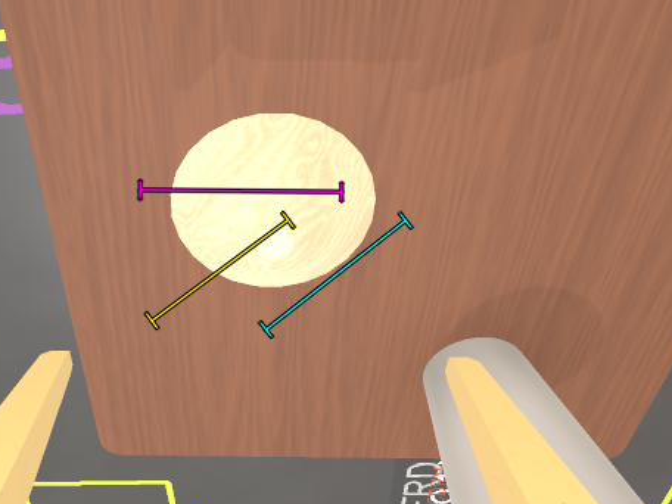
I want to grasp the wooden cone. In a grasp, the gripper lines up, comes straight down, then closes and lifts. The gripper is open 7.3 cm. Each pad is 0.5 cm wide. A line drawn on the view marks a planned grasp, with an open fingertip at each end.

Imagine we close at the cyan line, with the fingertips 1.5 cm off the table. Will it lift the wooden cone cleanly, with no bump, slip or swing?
No
